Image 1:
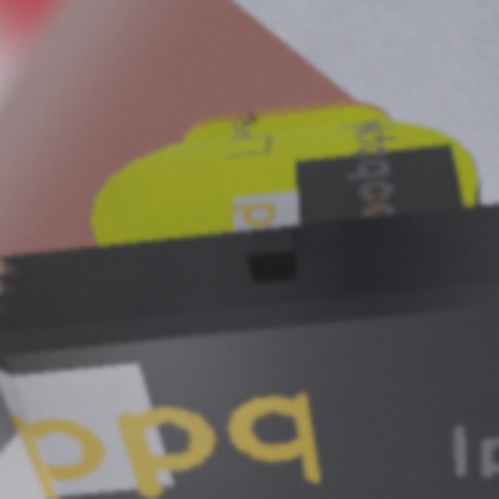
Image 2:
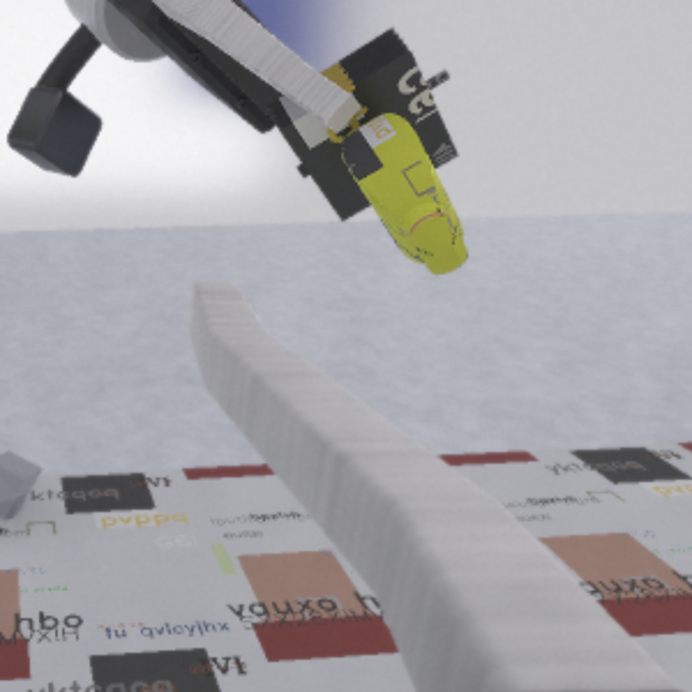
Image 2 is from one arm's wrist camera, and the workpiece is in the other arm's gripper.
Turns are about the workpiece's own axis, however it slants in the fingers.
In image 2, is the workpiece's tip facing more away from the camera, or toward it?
Toward
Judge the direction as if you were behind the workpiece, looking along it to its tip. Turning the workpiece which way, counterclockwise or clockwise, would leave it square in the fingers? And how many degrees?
Clockwise, 7 deg
